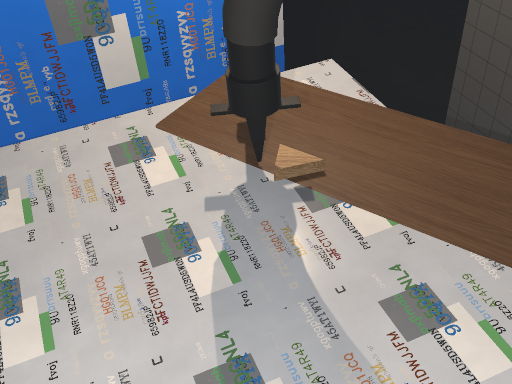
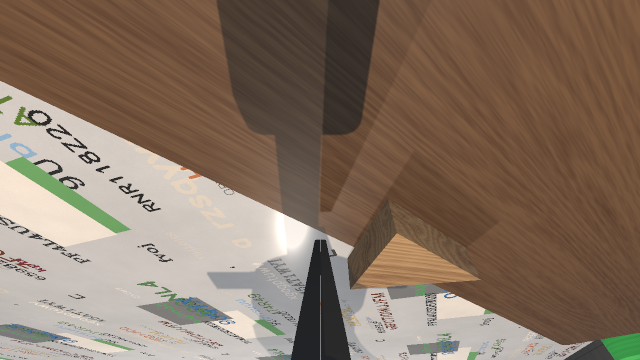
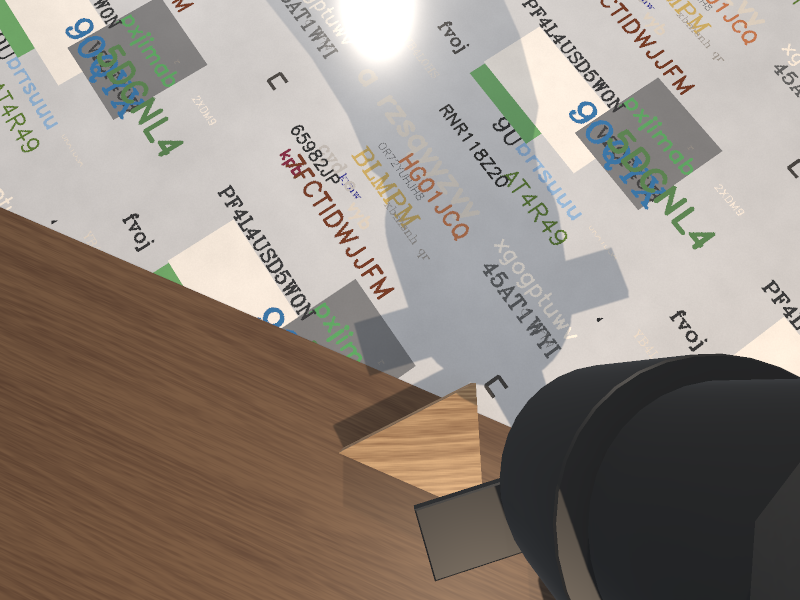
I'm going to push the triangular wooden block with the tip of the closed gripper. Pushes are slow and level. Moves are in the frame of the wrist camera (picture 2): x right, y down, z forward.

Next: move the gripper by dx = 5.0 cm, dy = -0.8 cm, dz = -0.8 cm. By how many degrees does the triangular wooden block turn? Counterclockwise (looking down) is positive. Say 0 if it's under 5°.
-36
